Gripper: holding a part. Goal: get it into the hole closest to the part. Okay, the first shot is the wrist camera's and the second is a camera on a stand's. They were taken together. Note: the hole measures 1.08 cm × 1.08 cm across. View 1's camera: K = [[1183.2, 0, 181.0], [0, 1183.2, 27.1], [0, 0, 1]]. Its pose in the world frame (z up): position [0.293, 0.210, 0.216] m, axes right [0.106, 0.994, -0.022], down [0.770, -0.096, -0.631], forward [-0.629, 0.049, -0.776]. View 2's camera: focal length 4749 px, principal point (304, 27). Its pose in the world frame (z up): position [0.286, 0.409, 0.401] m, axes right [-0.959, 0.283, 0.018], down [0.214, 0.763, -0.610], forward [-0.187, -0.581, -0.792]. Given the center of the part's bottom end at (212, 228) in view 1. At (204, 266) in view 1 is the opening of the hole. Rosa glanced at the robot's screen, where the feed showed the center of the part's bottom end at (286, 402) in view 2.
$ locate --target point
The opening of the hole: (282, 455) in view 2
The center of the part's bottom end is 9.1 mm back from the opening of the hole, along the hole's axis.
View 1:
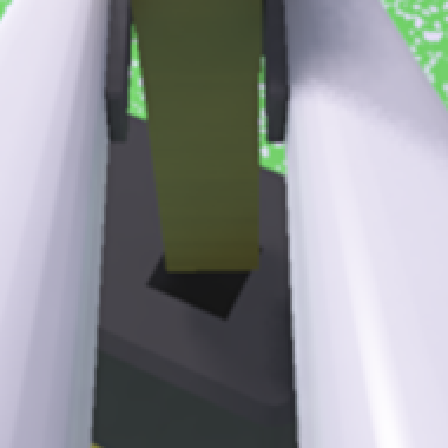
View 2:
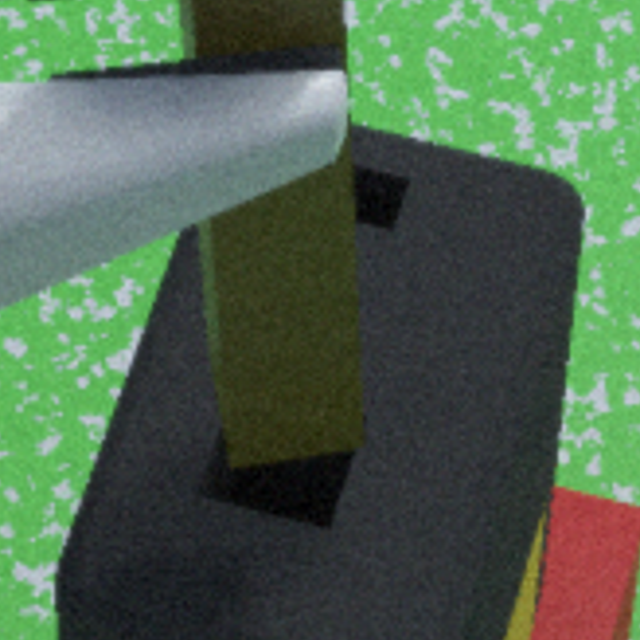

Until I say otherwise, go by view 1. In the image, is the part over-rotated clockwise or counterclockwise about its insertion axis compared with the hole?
counterclockwise

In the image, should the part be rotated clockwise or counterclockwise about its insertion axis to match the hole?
clockwise

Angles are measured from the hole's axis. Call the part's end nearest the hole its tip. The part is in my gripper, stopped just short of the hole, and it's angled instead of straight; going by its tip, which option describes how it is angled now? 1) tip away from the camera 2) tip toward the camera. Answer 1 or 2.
1

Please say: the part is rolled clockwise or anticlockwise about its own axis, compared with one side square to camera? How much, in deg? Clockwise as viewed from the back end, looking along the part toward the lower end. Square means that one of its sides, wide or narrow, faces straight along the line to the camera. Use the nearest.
clockwise, 3 deg

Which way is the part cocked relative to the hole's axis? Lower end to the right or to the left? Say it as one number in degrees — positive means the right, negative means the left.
1

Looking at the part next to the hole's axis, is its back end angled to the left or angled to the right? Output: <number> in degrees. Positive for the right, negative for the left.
-1
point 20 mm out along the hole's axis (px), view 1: (203, 179)
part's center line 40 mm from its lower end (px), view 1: (200, 23)
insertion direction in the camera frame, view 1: [0.02, 0.63, 0.78]
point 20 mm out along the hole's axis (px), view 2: (285, 311)
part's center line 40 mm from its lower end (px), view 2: (265, 80)
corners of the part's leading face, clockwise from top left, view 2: (209, 357), (341, 336), (364, 447), (230, 468)
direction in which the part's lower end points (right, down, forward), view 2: [0.03, 0.62, 0.78]
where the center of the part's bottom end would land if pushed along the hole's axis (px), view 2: (284, 466)
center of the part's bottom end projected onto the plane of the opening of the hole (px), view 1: (212, 266)
